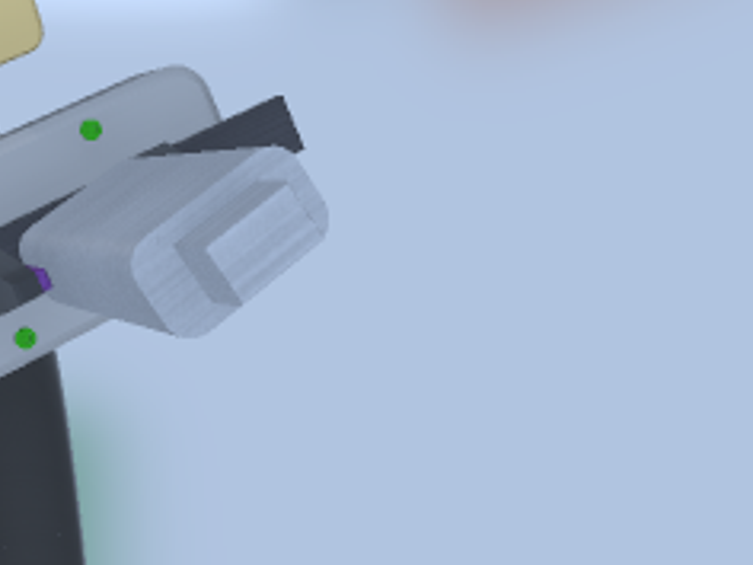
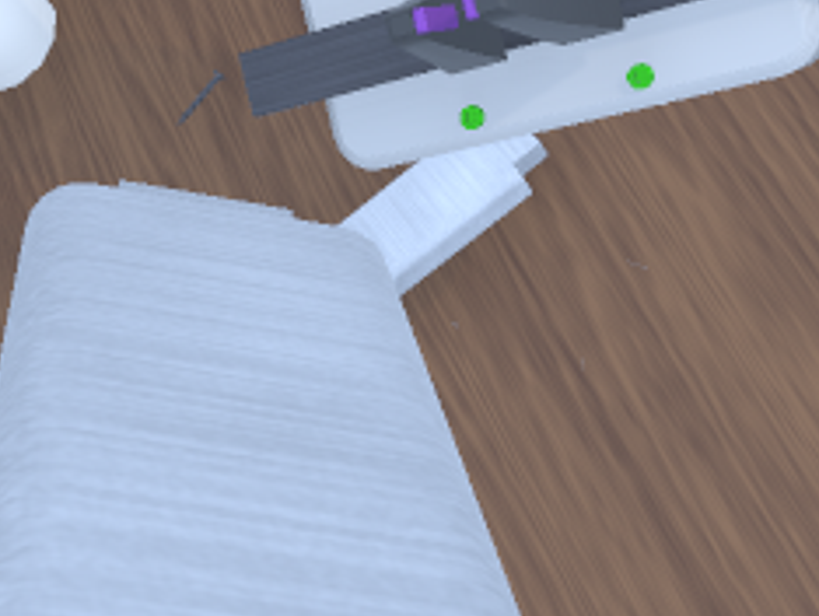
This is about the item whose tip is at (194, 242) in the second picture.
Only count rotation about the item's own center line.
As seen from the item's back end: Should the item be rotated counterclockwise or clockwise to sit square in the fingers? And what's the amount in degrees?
Counterclockwise, 11°
